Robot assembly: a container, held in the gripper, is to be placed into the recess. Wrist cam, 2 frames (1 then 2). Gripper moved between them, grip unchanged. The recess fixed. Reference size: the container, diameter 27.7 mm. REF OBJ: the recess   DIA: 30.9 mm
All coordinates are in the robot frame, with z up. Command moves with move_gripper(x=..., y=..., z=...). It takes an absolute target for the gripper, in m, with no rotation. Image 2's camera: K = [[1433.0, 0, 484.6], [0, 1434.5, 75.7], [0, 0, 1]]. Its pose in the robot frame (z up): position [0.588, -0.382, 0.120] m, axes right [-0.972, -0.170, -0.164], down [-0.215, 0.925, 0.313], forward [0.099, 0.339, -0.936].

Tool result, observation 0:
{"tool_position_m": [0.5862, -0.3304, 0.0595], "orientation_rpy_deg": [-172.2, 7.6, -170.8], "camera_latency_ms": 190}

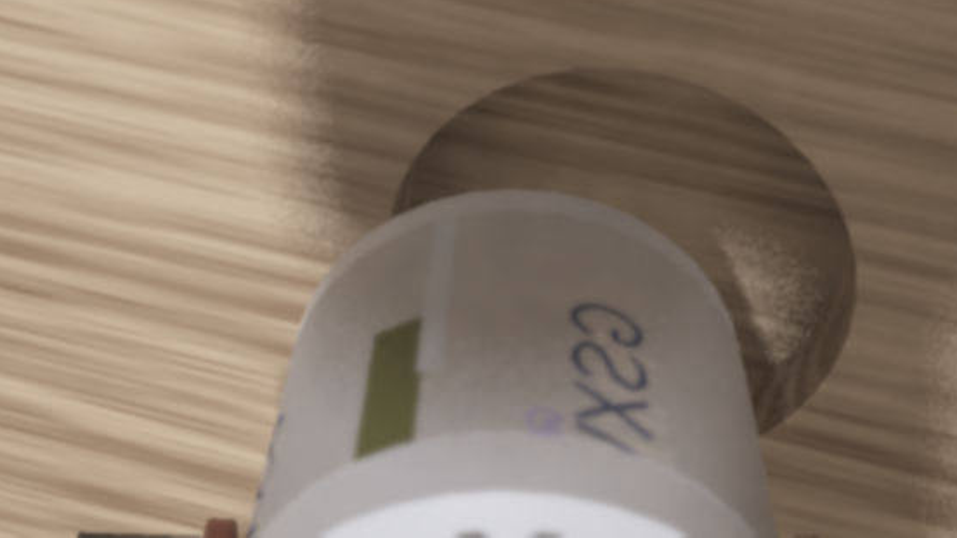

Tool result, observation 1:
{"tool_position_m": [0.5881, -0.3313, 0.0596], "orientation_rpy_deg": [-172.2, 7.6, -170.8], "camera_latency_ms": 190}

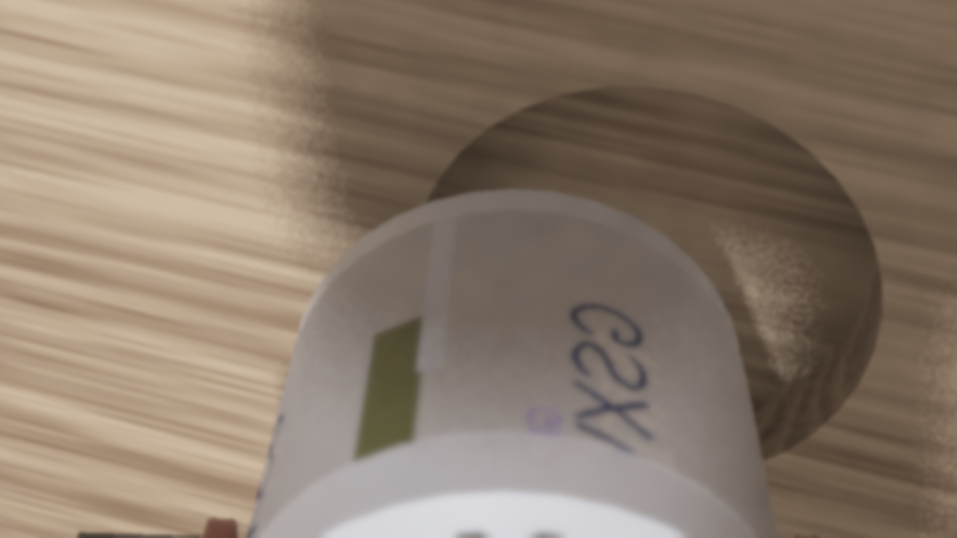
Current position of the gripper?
[0.5881, -0.3313, 0.0596]

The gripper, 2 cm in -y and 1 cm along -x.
move_gripper(x=0.5781, y=-0.3513, z=0.0596)

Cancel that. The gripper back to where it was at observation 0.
move_gripper(x=0.5862, y=-0.3304, z=0.0595)
